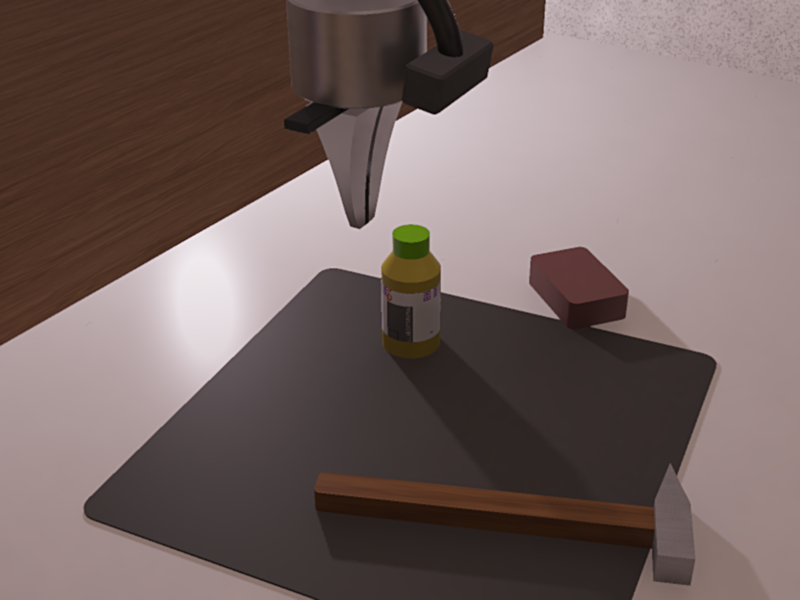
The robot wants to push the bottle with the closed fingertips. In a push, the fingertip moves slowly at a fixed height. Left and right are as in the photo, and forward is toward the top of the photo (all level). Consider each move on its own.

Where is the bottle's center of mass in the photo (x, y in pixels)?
(411, 296)

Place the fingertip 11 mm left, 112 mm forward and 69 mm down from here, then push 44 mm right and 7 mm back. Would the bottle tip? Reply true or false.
true

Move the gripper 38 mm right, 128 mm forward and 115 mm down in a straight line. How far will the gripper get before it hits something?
About 112 mm

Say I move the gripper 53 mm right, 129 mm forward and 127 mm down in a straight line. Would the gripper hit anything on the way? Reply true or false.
true

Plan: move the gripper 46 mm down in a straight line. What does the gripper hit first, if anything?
Nothing

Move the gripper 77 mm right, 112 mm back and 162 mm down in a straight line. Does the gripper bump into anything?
Yes.
